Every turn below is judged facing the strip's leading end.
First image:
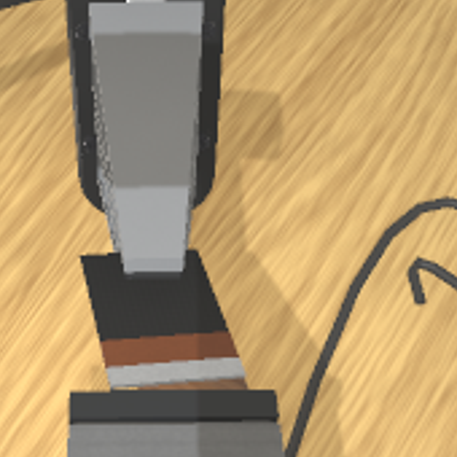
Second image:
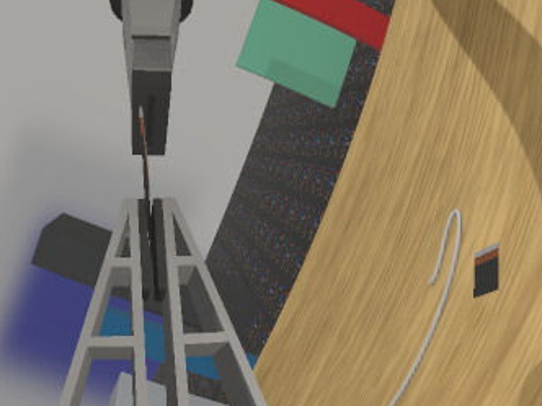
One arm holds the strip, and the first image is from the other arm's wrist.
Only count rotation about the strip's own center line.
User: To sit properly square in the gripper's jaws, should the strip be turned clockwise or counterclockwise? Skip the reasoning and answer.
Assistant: Counterclockwise
